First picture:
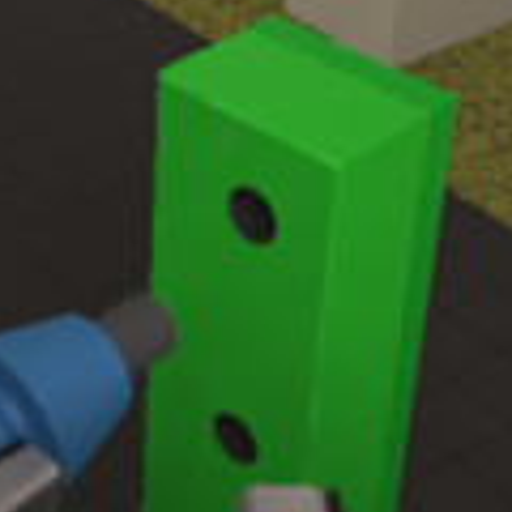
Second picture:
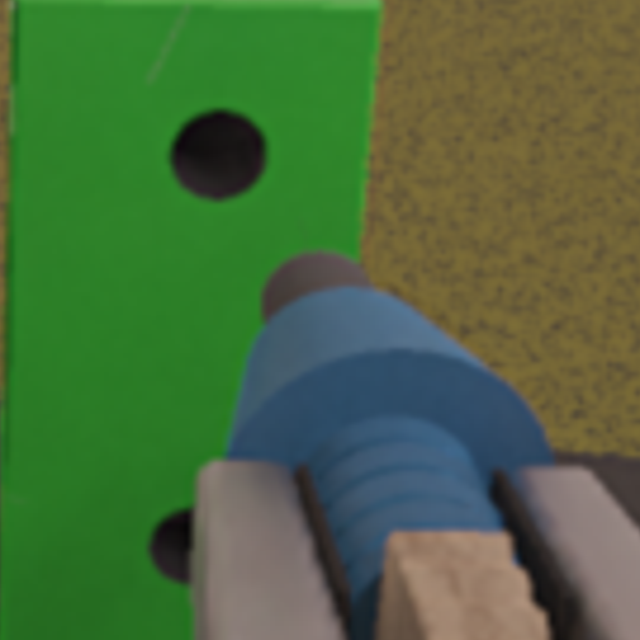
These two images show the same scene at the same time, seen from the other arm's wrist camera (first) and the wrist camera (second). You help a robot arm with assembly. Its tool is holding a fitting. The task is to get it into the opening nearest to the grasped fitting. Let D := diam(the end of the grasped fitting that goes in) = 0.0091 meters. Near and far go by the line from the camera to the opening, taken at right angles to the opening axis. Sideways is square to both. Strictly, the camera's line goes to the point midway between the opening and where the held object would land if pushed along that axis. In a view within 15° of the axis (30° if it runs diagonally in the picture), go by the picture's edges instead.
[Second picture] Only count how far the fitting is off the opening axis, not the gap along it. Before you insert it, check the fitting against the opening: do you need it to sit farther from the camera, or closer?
Closer

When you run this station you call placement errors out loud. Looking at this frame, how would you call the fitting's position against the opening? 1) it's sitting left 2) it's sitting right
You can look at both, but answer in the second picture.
2

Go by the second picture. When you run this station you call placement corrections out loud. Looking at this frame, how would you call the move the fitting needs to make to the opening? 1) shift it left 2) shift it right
1

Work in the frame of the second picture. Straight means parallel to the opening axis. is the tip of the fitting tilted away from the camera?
no
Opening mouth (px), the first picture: (252, 215)
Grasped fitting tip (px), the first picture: (154, 322)
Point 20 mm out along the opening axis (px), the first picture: (154, 273)
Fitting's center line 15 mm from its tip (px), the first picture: (72, 377)
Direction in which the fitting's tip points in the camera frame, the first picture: [0.72, -0.38, 0.57]
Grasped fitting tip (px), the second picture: (315, 298)
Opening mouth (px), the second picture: (218, 155)
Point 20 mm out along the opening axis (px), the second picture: (247, 242)
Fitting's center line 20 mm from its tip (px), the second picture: (365, 437)
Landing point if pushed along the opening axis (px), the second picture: (269, 181)
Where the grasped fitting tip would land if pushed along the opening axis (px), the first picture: (277, 245)
